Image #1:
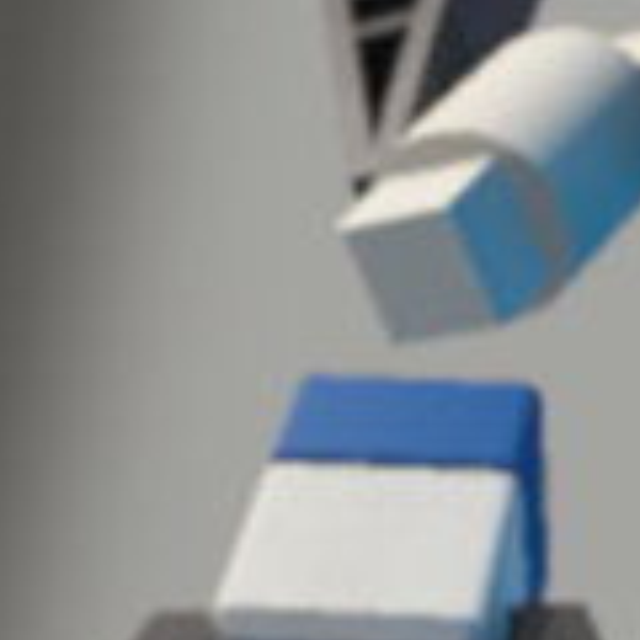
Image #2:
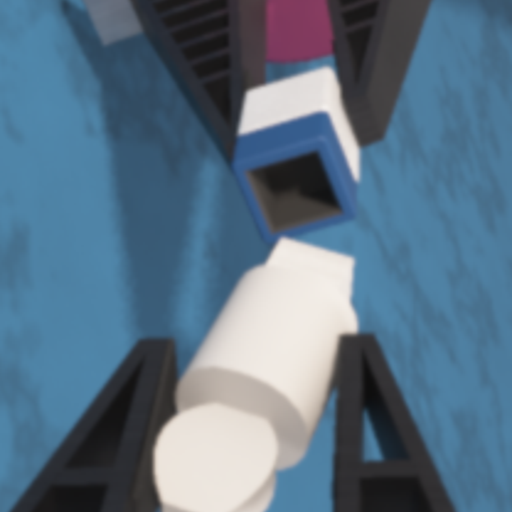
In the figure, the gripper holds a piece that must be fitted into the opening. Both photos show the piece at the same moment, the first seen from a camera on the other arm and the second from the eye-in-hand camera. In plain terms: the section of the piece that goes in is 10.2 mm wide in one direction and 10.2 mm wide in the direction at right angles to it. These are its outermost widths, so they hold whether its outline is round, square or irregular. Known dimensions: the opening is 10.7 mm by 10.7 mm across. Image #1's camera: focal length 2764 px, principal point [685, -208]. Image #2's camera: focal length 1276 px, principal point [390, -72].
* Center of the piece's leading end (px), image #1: [418, 277]
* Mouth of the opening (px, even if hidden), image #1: [427, 477]
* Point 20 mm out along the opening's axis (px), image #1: [477, 305]
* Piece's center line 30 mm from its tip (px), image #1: [604, 95]
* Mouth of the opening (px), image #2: [294, 192]
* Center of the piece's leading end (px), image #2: [316, 275]
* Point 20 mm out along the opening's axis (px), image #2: [285, 272]
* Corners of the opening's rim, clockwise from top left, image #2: [249, 173], [315, 153], [339, 211], [273, 230]
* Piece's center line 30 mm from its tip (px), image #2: [224, 450]
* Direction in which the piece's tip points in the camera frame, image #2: [0.30, -0.44, 0.84]
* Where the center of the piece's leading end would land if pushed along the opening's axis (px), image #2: [323, 182]
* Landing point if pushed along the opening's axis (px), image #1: [354, 471]
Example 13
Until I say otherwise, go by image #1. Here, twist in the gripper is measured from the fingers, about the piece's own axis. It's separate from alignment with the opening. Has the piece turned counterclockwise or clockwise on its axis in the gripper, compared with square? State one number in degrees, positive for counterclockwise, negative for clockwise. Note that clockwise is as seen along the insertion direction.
-6
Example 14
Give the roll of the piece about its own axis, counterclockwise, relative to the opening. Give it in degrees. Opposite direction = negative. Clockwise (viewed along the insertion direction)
-24
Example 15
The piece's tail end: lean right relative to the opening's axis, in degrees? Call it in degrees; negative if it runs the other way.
19
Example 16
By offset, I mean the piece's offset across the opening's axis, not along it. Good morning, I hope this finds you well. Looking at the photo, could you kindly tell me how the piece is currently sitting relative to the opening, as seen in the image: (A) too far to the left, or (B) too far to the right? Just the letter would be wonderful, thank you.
A
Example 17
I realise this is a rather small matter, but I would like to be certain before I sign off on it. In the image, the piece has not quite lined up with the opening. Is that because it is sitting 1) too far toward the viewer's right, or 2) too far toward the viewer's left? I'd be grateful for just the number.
2
